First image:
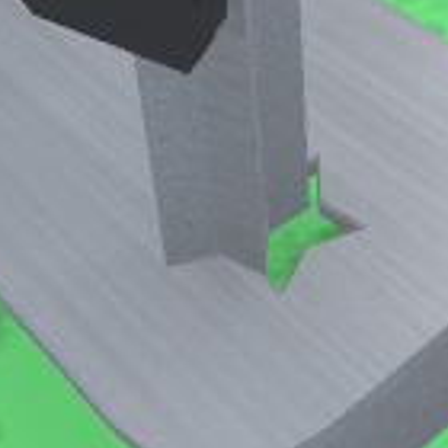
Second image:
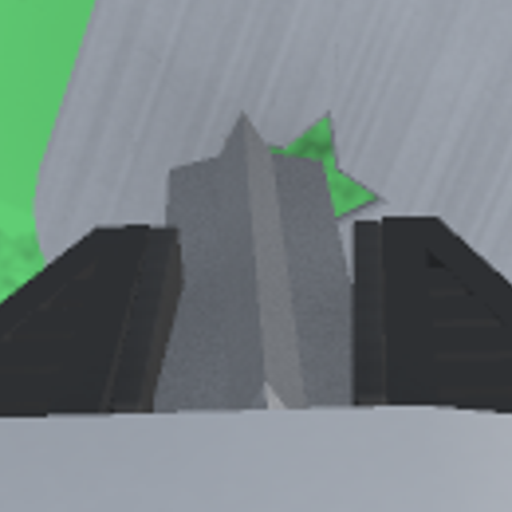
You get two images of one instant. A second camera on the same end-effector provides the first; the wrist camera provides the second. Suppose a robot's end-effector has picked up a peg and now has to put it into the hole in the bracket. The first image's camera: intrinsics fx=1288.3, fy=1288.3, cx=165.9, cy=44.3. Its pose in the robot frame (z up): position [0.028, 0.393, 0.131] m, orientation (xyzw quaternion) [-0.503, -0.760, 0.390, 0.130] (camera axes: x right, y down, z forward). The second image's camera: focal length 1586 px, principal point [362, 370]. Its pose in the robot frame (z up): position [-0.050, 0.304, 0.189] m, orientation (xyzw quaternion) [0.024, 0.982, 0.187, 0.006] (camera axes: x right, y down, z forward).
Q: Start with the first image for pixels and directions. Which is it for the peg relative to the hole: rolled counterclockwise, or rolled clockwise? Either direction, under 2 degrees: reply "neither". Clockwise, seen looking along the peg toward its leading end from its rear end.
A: Counterclockwise
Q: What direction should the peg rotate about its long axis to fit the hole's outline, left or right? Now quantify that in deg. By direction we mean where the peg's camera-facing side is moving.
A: 24 degrees left
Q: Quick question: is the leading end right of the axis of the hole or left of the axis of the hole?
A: Left
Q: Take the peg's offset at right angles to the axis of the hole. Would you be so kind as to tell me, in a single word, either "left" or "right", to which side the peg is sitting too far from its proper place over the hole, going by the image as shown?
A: left
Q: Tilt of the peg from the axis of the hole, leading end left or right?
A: Left
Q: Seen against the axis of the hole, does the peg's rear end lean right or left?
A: Right
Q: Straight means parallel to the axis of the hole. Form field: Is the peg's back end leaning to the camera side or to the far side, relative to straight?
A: The back end leans 2° to the far side.
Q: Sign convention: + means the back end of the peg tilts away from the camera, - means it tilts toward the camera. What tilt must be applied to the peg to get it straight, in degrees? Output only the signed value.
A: -2
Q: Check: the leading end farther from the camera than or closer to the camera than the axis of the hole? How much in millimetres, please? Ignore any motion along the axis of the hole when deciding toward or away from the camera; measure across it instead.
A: 2.5 mm closer
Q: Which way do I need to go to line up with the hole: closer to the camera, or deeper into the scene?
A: Deeper into the scene.
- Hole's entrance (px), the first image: [272, 217]
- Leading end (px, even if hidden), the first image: [228, 225]
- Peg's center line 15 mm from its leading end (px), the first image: [215, 110]
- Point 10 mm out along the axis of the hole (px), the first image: [257, 149]
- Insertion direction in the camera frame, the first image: [0.20, 0.72, 0.66]
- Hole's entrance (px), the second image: [296, 195]
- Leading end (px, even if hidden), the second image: [247, 186]
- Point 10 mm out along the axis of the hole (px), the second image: [291, 223]
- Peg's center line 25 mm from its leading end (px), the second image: [254, 276]
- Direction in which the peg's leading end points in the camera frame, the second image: [-0.09, -0.41, 0.91]
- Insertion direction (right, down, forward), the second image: [0.00, -0.37, 0.93]
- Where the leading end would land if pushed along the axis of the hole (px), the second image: [249, 177]
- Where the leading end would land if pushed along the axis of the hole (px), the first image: [233, 246]
